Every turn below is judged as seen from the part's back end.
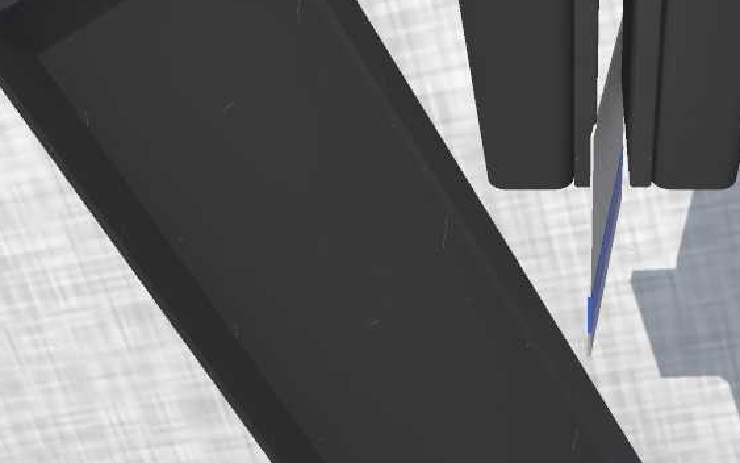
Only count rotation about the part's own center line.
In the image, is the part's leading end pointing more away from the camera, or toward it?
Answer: Away
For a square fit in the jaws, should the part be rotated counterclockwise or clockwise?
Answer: Counterclockwise
